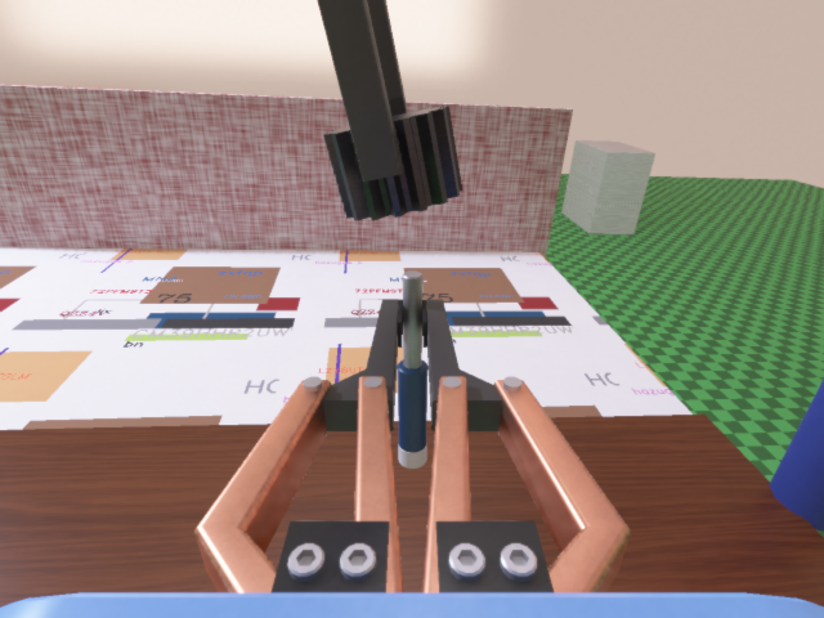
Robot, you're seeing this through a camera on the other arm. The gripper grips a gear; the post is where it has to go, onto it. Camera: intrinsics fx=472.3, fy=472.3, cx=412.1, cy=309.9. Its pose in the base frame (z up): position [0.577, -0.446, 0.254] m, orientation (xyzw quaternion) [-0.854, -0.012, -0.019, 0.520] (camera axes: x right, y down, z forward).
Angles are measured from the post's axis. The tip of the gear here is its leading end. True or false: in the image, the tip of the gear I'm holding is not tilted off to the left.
True

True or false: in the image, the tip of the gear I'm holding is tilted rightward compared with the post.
True

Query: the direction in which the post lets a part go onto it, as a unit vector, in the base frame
[0.04, 0.00, -1.00]
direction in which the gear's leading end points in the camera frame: [0.21, 0.89, 0.41]

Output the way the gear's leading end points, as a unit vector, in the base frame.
[0.25, -0.04, -0.97]
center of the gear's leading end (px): x=403, y=201
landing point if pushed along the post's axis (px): x=404, y=278

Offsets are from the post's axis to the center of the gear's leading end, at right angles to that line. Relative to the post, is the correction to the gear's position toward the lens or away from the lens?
Away from the lens

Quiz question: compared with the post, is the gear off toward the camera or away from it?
Toward it
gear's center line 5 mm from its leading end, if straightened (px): x=403, y=185
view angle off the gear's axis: 79°
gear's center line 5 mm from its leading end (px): x=399, y=185

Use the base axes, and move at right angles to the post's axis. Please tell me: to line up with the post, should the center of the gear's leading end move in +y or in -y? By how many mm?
4 mm +y

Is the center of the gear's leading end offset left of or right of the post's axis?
left

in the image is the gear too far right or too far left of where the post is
too far left
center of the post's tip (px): x=412, y=274
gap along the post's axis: 26 mm

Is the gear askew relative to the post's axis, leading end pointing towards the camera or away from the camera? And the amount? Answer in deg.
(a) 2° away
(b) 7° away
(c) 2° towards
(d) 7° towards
c
